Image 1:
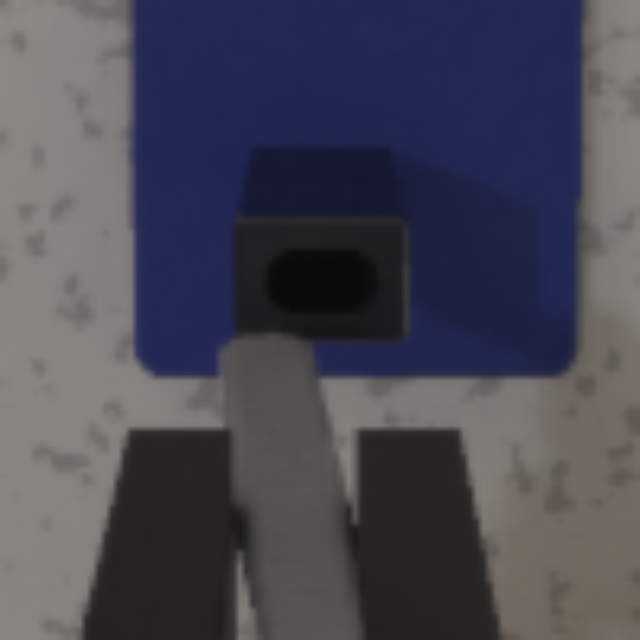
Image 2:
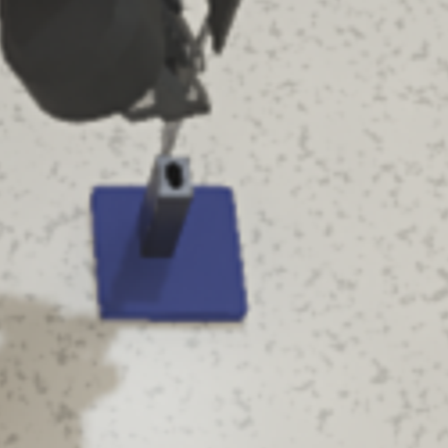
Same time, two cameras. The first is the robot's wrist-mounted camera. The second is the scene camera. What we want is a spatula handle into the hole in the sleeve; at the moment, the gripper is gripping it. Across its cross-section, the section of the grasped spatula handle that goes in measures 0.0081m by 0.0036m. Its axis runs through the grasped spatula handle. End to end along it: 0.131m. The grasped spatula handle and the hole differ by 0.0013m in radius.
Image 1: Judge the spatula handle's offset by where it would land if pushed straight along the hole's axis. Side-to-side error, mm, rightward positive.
-5 mm

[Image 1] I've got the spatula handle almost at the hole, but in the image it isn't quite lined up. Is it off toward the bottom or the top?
bottom

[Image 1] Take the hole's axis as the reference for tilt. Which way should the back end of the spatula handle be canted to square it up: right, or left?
It should be canted left.

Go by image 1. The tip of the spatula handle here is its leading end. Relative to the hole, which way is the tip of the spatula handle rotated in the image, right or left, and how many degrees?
Left, 3.8 degrees
